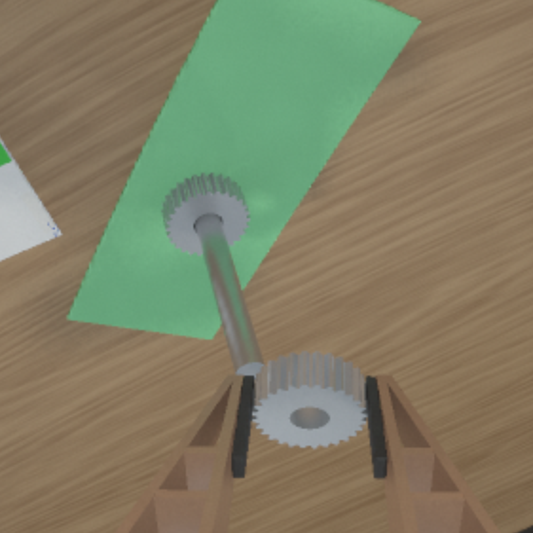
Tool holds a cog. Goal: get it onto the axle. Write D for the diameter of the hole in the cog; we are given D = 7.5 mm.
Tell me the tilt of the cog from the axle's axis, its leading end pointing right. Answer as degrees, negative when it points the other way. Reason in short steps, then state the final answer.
Leading end at (309, 385)
10 mm back along its center line: (309, 429)
If it were straight, that would be at (324, 428)
The difference has a component of 14.6 px left
At about 5.43 px/mm, that's 14.6 / 5.43 = 2.7 mm
Its back end leans asin(2.7 / 10) = 16° that way, so its leading end points right
Final answer: +16
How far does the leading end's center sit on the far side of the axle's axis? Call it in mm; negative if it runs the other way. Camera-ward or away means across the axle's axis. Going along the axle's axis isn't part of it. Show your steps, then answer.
Leading end at (309, 385), axle at (250, 372)
Gap along the axis ≈ 13.7 mm
Pushed straight on, it lands at (291, 331)
Its miss has a component of 26.5 px towards the camera
Scale that way ≈ 2.91 px/mm
Offset = 26.5 / 2.91 = 9.1 mm
Final answer: -9.1
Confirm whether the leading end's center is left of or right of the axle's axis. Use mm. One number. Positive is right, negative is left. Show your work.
Leading end at (309, 385), axle at (250, 372)
Gap along the axis ≈ 13.7 mm
Pushed straight on, it lands at (291, 331)
Its miss has a component of 50.9 px right
Scale that way ≈ 4.86 px/mm
Offset = 50.9 / 4.86 = 10.5 mm
Final answer: +10.5
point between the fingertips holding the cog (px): (309, 384)
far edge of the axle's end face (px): (254, 380)
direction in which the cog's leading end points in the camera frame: [0.02, -0.81, 0.58]
